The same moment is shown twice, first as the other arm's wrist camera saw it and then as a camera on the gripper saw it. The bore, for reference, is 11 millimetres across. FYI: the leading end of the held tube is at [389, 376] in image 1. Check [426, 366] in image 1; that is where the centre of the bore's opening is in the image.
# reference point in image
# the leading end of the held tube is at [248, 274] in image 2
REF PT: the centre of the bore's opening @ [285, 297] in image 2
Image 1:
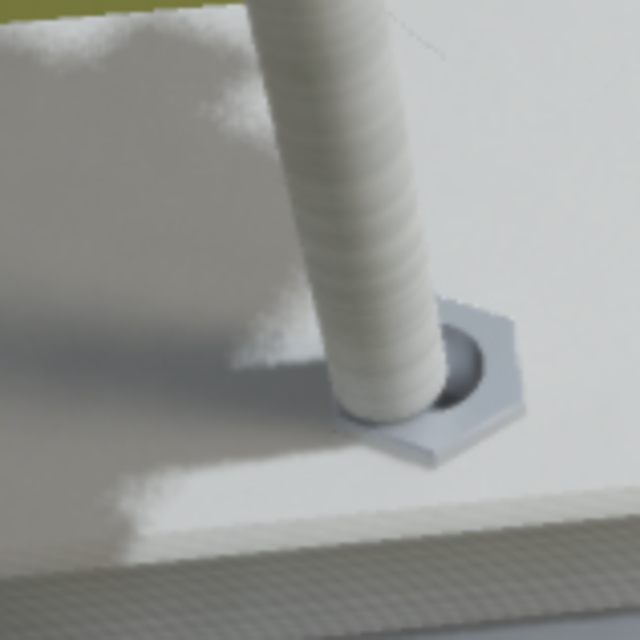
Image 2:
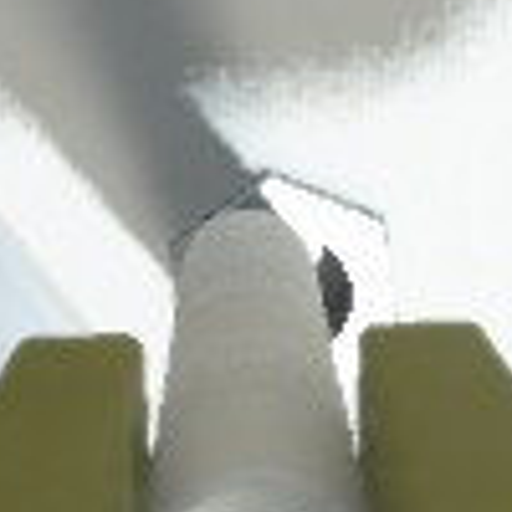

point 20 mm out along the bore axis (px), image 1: [414, 217]
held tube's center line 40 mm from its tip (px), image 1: [322, 37]
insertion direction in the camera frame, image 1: [0.03, 0.74, 0.67]
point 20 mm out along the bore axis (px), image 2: [293, 363]
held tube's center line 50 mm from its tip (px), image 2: [252, 406]
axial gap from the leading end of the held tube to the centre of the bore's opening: 0.6 mm
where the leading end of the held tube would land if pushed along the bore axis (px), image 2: [248, 273]
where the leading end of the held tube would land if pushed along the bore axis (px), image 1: [390, 379]
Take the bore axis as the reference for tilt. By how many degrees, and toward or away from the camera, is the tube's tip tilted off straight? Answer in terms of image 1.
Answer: 2 degrees, toward the camera.
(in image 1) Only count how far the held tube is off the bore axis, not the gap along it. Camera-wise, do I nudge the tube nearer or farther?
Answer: farther
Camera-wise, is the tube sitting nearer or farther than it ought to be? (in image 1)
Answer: nearer
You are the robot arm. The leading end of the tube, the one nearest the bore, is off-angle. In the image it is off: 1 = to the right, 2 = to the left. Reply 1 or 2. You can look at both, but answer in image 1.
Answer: 1
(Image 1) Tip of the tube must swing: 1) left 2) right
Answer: 1
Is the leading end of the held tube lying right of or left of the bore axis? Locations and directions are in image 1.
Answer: left
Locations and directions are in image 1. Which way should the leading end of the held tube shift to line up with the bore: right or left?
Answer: right
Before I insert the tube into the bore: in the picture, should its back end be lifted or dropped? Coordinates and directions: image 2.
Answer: Dropped
